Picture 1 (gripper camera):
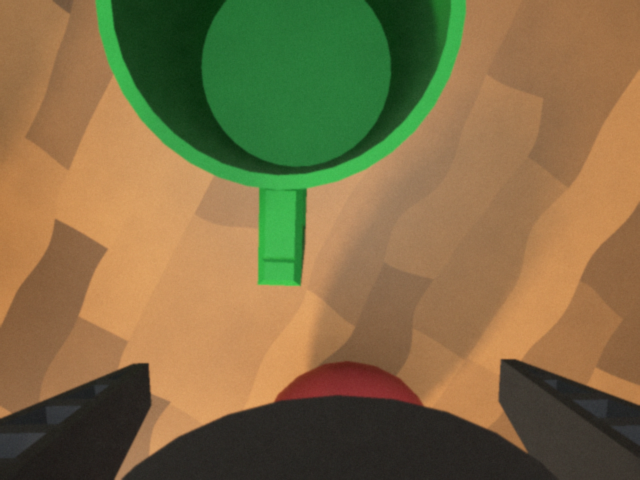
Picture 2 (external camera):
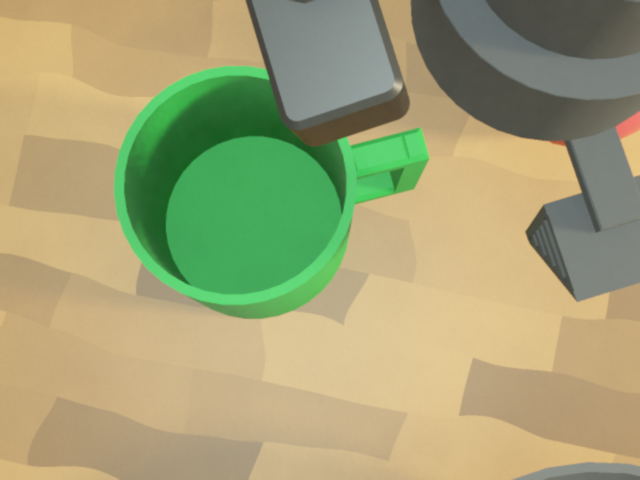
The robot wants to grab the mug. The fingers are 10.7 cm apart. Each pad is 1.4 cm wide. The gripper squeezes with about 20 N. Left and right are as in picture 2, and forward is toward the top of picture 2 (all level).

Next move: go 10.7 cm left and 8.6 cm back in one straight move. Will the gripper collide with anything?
Yes.
